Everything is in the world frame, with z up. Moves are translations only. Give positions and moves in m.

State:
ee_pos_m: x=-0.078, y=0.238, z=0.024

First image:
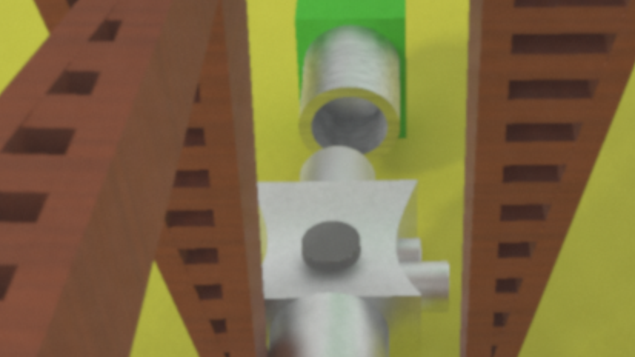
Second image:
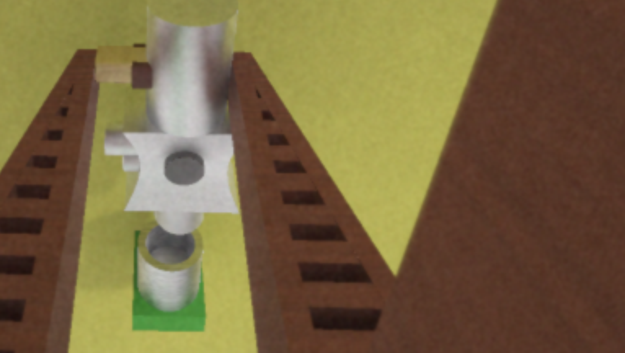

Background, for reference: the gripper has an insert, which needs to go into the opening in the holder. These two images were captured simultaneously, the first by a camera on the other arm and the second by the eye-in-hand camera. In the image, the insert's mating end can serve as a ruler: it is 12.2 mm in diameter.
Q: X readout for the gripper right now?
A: -0.078
